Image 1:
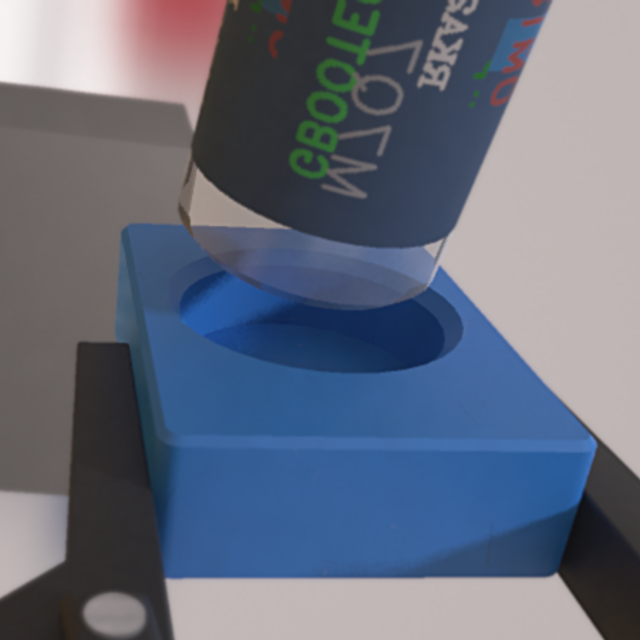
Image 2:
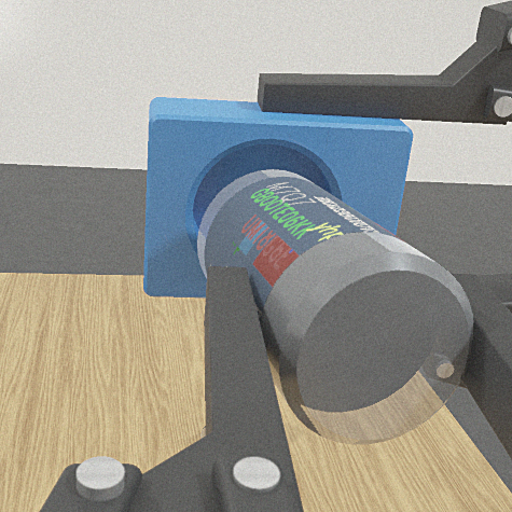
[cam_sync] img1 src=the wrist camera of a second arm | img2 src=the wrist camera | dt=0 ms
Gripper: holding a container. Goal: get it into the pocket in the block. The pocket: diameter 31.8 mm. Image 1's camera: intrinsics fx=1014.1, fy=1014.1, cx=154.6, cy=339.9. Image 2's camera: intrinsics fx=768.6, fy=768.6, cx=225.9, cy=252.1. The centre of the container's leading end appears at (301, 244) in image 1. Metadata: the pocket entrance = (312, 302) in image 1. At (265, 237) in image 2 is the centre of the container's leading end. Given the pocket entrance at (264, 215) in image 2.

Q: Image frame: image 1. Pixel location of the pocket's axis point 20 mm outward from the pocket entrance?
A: (338, 138)
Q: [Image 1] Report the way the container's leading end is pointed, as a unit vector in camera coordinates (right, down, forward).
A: [-0.21, 0.80, 0.56]
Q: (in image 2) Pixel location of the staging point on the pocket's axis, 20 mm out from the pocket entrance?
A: (277, 253)
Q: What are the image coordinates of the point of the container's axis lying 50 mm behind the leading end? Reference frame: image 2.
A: (358, 330)
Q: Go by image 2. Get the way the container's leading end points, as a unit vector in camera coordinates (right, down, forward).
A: [-0.24, -0.31, 0.92]
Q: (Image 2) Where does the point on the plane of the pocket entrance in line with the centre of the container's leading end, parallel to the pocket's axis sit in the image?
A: (261, 224)
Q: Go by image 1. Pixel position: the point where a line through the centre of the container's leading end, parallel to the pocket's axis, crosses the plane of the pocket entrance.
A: (293, 300)
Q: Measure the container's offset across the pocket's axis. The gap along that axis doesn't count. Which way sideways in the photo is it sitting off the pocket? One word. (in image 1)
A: left
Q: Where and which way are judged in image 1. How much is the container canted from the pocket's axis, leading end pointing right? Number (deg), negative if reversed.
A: -9
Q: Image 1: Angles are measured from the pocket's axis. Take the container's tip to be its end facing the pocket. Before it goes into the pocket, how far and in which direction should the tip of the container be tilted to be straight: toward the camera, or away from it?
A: 7° toward the camera
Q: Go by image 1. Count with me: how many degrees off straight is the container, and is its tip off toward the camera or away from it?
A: 7 degrees, away from the camera.
